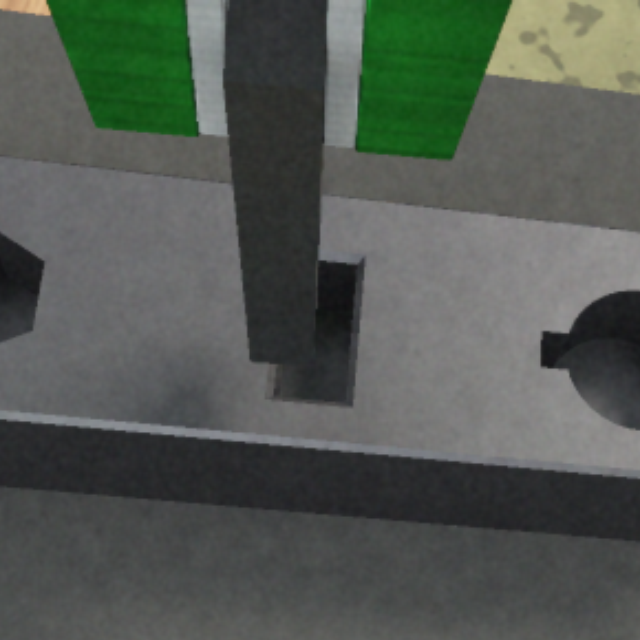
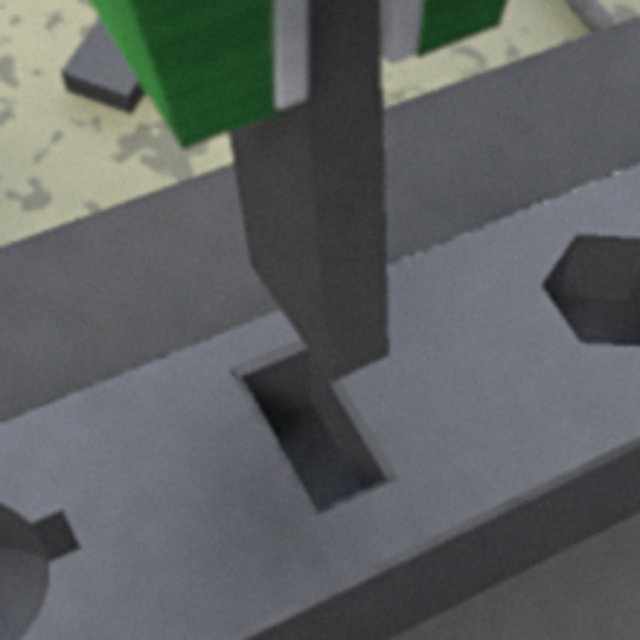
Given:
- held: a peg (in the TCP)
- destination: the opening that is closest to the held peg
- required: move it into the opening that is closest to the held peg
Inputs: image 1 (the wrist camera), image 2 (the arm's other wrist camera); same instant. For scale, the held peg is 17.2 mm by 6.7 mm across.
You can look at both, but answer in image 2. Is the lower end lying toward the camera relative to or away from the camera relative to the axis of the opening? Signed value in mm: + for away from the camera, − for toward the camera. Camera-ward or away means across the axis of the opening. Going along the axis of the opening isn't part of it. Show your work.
Image 2: lower end at (318, 309), opening at (312, 422)
Image 1: lower end at (286, 290), opening at (316, 325)
Let g be the gap along the axis, d the offset away from image 2's camera, and s the offset to the right in image 2
s ≈ 1.2 mm
In image 2 it looks 11.6 mm out along the axis: 0.48 g + 0.88 d - 0.01 s = 11.6
In image 1 it looks 3.5 mm out along the axis: 0.46 g - 0.79 d + 0.42 s = 3.5
Solving: g = 15.1 mm, d = 5.0 mm
Answer: 5.0
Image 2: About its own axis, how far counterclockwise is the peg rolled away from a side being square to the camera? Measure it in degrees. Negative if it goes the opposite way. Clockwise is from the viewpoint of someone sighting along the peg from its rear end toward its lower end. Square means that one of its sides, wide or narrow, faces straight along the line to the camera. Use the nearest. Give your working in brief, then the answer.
Across its lower end, its midline runs from (289, 323) to (347, 296)
Square to the camera, that would run from (286, 312) to (351, 307)
So it's rolled about 24° counterclockwise
Answer: 24
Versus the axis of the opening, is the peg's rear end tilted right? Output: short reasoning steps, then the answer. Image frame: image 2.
Lower end at (318, 309)
20 mm back along its center line: (304, 173)
If it were straight, that would be at (314, 183)
The difference has a component of 8.6 px left
At about 11.34 px/mm, that's 8.6 / 11.34 = 0.8 mm
Its rear end leans asin(0.8 / 20) = 2° that way, so its lower end points right
Answer: no
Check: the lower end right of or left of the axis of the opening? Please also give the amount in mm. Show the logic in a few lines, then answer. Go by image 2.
Lower end at (318, 309), opening at (312, 422)
Gap along the axis ≈ 15.1 mm
Pushed straight in, it lands at (321, 384)
Its miss has a component of 11.0 px right
Scale that way ≈ 8.94 px/mm
Offset = 11.0 / 8.94 = 1.2 mm
Answer: right, 1.2 mm
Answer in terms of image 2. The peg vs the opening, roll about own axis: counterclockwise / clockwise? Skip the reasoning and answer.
counterclockwise
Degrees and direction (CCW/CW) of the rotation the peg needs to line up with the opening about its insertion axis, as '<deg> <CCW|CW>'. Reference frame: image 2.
2 CW
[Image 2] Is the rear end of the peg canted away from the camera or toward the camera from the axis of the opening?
away
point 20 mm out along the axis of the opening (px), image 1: (318, 238)
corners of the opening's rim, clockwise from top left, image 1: (288, 252), (357, 260), (345, 400), (273, 392)
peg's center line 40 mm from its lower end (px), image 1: (282, 71)
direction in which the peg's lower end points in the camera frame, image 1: [-0.15, 0.24, 0.96]
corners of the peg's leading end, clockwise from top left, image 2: (250, 265), (307, 240), (389, 355), (331, 383)
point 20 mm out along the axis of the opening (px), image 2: (307, 324)
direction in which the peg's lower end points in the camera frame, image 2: [-0.07, 0.48, 0.87]
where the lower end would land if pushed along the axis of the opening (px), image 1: (287, 351)
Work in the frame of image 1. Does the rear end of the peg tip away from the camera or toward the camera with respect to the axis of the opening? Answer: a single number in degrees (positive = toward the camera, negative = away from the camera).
4
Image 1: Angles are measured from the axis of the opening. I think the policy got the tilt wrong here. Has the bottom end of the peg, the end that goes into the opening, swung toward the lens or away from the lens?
away
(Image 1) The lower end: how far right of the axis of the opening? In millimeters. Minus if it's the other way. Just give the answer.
-3.5
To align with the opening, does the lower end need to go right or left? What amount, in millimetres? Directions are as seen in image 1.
right, 3.5 mm
